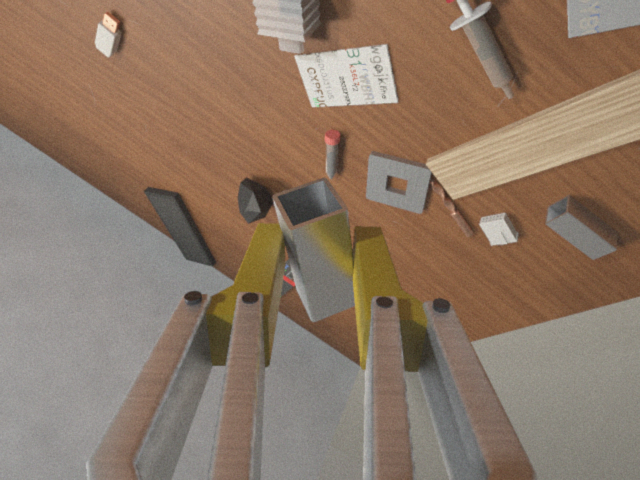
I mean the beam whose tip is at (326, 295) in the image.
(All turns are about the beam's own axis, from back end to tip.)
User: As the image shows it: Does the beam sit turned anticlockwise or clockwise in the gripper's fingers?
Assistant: Anticlockwise

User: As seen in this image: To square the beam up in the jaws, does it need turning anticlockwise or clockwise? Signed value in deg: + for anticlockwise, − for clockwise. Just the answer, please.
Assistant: -22.5

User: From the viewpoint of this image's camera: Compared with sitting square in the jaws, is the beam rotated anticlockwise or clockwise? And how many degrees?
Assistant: Anticlockwise, 22.5°
